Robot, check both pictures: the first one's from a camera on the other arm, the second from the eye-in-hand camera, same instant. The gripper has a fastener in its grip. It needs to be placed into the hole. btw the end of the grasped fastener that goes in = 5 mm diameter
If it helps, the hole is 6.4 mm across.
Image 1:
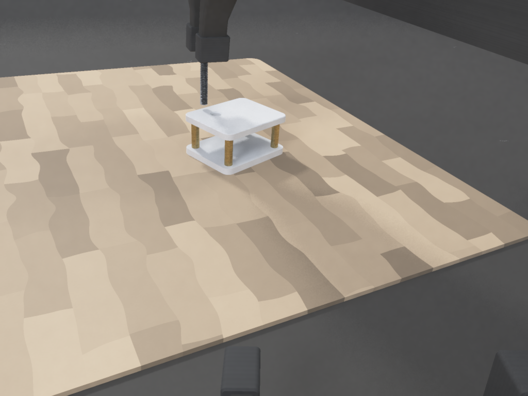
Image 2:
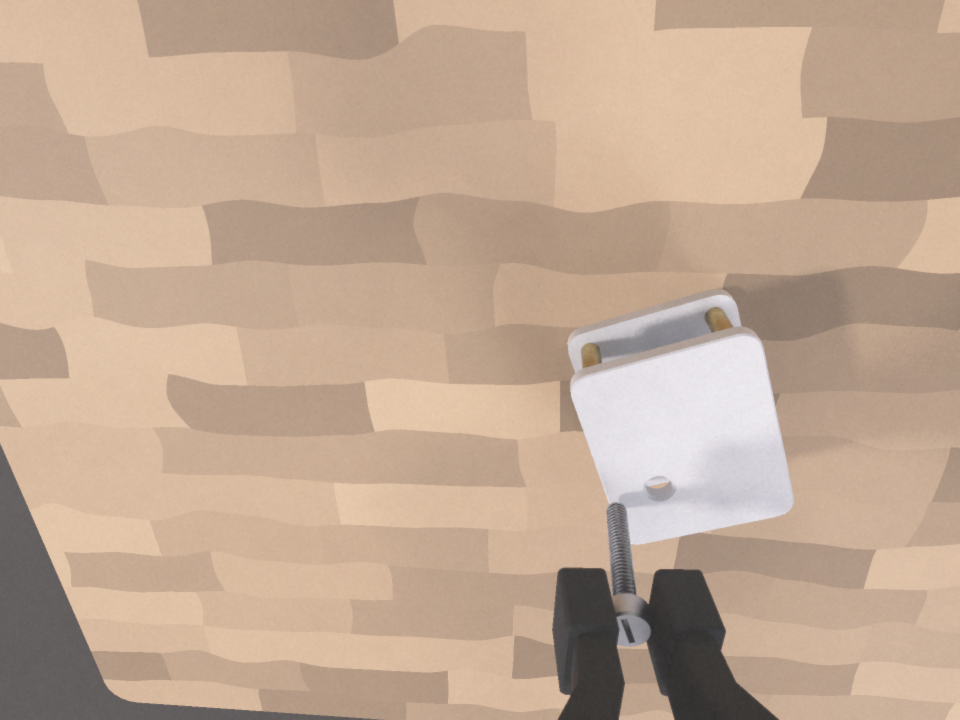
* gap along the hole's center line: 3 mm
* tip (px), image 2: (616, 509)

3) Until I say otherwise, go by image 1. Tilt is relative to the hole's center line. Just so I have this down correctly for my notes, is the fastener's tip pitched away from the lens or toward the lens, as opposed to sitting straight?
Toward
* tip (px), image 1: (203, 104)
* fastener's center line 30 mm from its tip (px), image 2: (625, 603)
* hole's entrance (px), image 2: (659, 488)
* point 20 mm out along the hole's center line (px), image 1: (216, 82)
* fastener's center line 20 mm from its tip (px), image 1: (204, 72)
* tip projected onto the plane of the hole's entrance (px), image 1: (203, 108)
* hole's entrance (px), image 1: (216, 113)
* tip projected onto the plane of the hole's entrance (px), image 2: (615, 501)
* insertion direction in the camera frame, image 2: [0.10, -0.46, 0.88]

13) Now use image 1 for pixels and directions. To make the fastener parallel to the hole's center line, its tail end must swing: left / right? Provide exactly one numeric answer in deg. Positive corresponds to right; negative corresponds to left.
-1
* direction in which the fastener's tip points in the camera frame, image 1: [-0.07, 0.88, 0.48]
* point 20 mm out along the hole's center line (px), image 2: (673, 546)

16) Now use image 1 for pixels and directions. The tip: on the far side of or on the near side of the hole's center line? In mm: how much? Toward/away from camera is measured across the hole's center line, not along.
far side, 8 mm

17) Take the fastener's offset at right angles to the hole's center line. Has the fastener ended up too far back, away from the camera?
Yes

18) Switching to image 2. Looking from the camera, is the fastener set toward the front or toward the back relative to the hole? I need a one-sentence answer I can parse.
It is set toward the back.

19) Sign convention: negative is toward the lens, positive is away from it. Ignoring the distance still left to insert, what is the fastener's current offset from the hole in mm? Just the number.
2
